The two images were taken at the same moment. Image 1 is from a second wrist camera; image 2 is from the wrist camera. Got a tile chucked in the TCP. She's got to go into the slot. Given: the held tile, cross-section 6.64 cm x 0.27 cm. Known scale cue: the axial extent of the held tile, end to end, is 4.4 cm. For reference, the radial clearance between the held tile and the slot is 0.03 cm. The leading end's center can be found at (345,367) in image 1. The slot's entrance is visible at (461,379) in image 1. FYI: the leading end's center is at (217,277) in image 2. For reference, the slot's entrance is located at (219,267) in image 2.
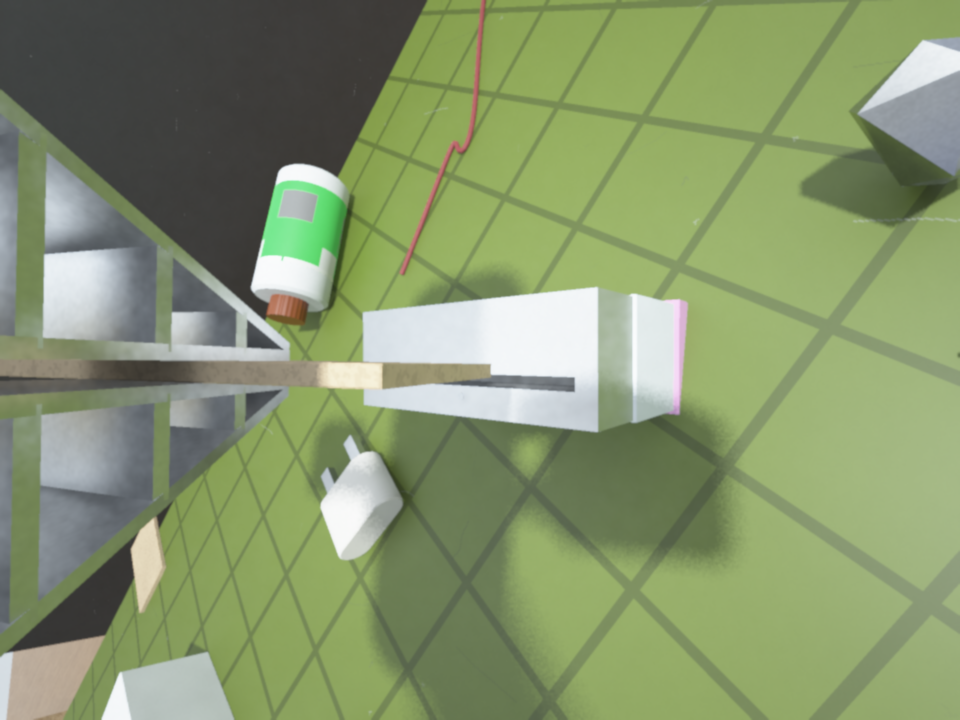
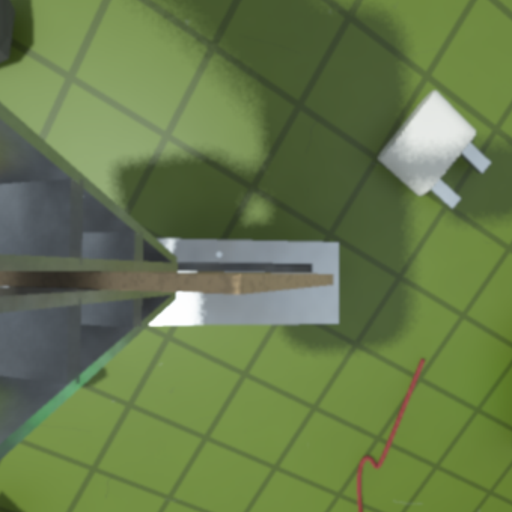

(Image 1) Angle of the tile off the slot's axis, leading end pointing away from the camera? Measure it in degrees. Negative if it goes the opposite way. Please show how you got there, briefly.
If it were straight, the tile would be seen about 57° from end-on
It's seen about 33° from end-on
Its tail end leans 57 - 33 = 24° towards the camera, so its leading end points away from the camera
So: 24
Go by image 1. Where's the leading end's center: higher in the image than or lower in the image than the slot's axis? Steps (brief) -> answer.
Leading end at (345,367), slot at (461,379)
Gap along the axis ≈ 31.6 mm
Pushed straight in, it lands at (446,364)
Its miss has a component of 16.1 px up in the image
Scale that way ≈ 3.7 px/mm
Offset = 16.1 / 3.7 = 4.4 mm
So: higher
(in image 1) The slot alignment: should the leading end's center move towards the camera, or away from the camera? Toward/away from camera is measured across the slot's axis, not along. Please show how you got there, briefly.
Leading end at (345,367), slot at (461,379)
Gap along the axis ≈ 31.6 mm
Pushed straight in, it lands at (446,364)
Its miss has a component of 14.1 px away from the camera
Scale that way ≈ 2.69 px/mm
Offset = 14.1 / 2.69 = 5.2 mm
So: towards
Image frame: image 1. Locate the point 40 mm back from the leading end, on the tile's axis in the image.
(173,369)
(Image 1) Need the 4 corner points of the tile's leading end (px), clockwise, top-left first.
(226,359), (490,363), (490,377), (226,370)
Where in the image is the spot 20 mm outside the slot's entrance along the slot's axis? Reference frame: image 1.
(403,383)
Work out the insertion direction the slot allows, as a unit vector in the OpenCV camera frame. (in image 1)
[0.64, -0.02, 0.77]
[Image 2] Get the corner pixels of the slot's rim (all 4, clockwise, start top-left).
(120,261), (312,263), (312,272), (120,270)
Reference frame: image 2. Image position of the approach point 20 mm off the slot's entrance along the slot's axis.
(206,264)
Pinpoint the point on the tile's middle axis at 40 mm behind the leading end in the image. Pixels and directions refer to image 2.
(76,278)
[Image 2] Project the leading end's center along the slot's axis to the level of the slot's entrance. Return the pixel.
(234,278)
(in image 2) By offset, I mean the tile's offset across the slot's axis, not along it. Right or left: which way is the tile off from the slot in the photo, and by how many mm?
Right, 5.5 mm
